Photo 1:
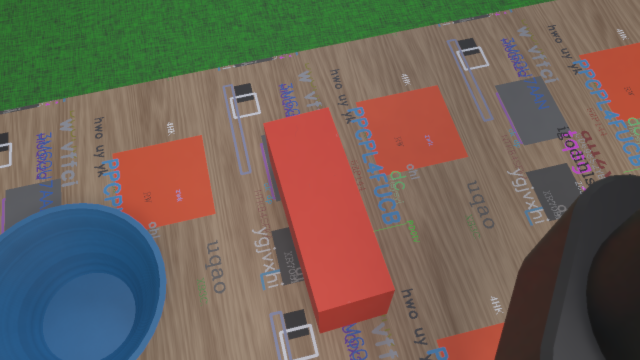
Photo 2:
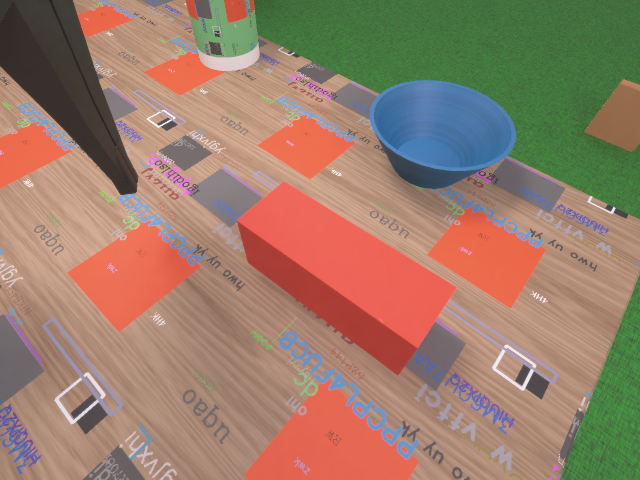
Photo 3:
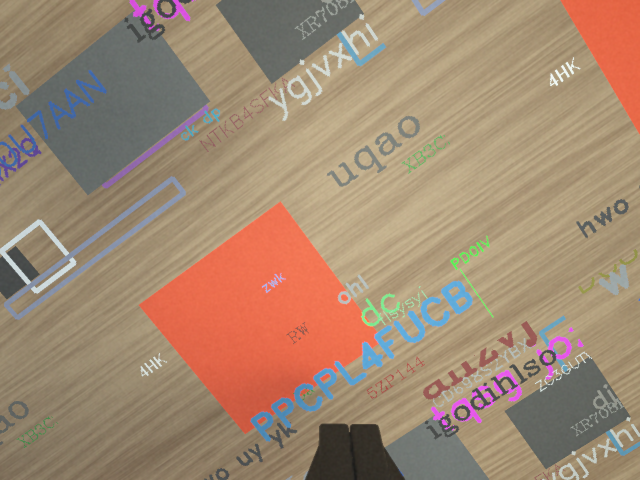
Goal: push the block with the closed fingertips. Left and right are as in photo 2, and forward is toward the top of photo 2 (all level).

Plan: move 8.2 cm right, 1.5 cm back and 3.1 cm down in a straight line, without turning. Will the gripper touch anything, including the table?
Yes
